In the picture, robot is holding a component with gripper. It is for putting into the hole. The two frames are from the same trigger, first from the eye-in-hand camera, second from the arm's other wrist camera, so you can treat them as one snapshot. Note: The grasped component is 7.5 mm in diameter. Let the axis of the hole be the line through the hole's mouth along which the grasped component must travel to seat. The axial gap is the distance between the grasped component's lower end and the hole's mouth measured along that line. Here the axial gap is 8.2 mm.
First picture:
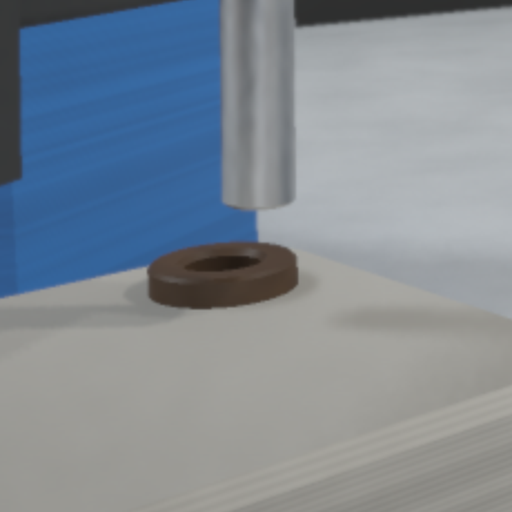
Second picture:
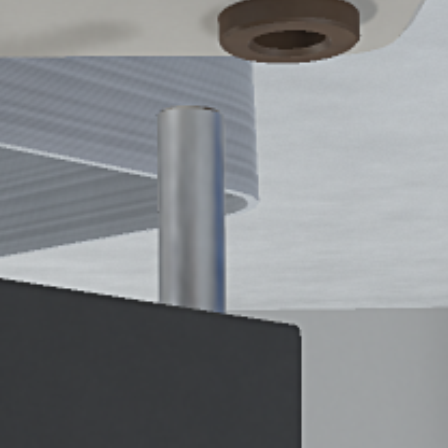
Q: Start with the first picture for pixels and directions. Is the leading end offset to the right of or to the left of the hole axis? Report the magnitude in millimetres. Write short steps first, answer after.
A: Leading end at (258, 202), hole at (222, 259)
Gap along the axis ≈ 8.2 mm
Pushed straight in, it lands at (262, 284)
Its miss has a component of 39.2 px to the right
Scale that way ≈ 9.72 px/mm
Offset = 39.2 / 9.72 = 4.0 mm
Final answer: Right, 4.0 mm
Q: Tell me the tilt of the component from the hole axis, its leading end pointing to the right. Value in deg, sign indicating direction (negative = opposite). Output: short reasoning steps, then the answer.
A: Leading end at (258, 202)
10 mm back along its center line: (257, 103)
If it were straight, that would be at (254, 102)
The difference has a component of 3.7 px to the right
At about 10.06 px/mm, that's 3.7 / 10.06 = 0.4 mm
Its tail end leans asin(0.4 / 10) = 2° that way, so its leading end points to the left
Final answer: -2
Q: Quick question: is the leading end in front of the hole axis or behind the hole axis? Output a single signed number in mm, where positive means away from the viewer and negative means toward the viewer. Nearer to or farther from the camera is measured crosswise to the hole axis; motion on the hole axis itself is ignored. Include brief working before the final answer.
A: The first picture: leading end at (258, 202), hole at (222, 259)
The second picture: leading end at (190, 112), hole at (289, 43)
Let g be the gap along the axis, d the offset away from the first picture's camera, and s the offset to the right in the first picture
s ≈ 4.0 mm
In the first picture it looks 5.2 mm out along the axis: 0.97 g + 0.24 d = 5.2
In the second picture it looks -11.3 mm across the axis (right is positive): 0.81 d - 0.59 s = -11.3
Solving: g = 8.1 mm, d = -11.0 mm
Final answer: -11.0
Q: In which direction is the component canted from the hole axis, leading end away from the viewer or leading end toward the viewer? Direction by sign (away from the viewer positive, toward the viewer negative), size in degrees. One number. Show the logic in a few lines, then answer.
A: If it were straight, the component would be seen about 78° from end-on
It's seen about 77° from end-on
Its tail end leans 78 - 77 = 1° toward the viewer, so its leading end points away from the viewer
Final answer: 1
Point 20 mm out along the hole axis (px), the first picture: (213, 73)
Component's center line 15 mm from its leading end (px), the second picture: (192, 248)
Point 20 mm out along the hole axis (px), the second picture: (298, 220)
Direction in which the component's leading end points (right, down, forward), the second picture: [-0.01, -1.00, -0.02]
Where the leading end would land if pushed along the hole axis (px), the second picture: (187, 38)
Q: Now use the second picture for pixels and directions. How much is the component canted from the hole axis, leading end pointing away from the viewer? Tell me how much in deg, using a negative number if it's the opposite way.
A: -1
